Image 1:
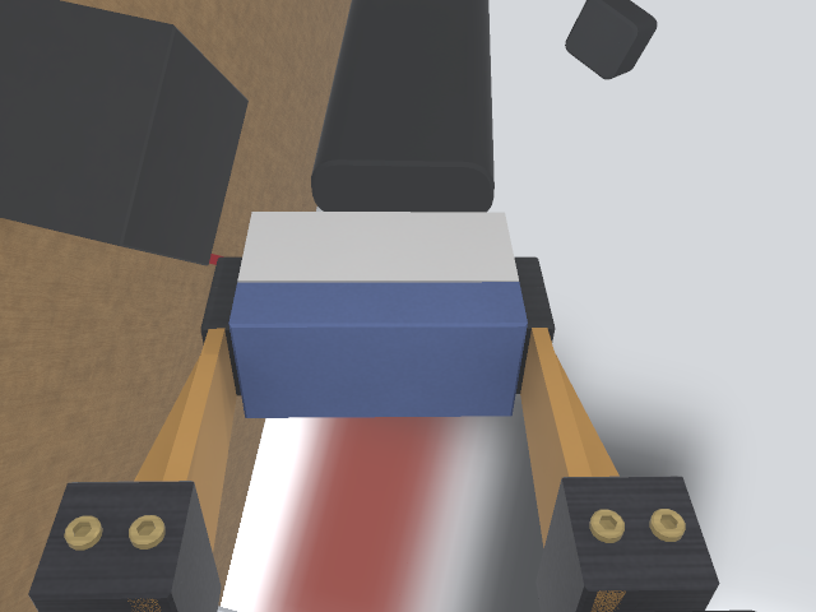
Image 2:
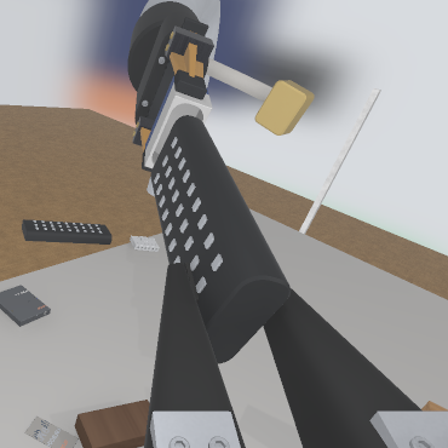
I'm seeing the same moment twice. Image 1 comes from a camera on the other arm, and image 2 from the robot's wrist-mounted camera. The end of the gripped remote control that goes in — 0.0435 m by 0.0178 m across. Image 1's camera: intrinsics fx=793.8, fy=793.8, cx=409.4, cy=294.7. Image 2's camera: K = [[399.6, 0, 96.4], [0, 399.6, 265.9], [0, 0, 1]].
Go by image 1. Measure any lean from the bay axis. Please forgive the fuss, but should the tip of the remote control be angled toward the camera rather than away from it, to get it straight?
Yes
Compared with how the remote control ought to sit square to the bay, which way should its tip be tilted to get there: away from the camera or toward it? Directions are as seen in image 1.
Toward it
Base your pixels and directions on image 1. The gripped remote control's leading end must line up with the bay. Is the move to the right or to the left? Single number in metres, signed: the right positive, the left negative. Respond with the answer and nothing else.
-0.0053
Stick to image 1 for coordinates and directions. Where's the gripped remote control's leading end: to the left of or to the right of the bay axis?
Right
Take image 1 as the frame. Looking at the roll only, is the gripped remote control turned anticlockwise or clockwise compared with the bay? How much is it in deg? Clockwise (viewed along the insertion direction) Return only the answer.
3 deg clockwise
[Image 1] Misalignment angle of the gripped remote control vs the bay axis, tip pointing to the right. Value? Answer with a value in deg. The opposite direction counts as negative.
-5
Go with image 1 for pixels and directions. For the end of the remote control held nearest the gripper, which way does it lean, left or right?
right
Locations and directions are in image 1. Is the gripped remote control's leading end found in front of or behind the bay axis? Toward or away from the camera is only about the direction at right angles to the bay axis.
Behind
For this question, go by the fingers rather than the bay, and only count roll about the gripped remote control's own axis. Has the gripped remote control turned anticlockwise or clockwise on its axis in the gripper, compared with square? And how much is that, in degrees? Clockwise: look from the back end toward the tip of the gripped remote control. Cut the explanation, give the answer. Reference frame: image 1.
19 deg clockwise
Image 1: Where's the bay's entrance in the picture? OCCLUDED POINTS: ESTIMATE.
(379, 258)
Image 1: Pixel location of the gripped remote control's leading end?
(402, 193)
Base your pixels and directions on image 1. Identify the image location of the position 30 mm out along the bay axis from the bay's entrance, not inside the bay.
(379, 178)
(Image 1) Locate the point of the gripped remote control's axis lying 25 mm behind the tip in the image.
(408, 132)
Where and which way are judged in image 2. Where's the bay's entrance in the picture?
(176, 139)
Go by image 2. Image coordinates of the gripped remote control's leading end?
(176, 152)
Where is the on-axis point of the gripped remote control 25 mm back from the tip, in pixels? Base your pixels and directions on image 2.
(183, 173)
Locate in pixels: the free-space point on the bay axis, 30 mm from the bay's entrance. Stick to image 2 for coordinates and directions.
(178, 163)
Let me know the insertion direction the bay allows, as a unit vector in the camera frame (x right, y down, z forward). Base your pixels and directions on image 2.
[0.11, -0.69, 0.72]
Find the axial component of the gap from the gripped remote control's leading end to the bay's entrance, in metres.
0.0292
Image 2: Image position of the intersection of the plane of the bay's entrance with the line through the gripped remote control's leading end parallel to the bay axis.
(174, 129)
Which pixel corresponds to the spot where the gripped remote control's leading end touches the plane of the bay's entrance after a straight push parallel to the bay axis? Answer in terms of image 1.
(405, 272)
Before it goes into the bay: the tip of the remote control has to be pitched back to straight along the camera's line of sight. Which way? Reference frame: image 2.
Toward the lens
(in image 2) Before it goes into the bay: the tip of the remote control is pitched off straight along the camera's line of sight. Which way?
Away from the lens
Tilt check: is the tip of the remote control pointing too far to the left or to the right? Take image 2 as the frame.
left
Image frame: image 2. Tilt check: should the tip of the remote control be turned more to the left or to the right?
right
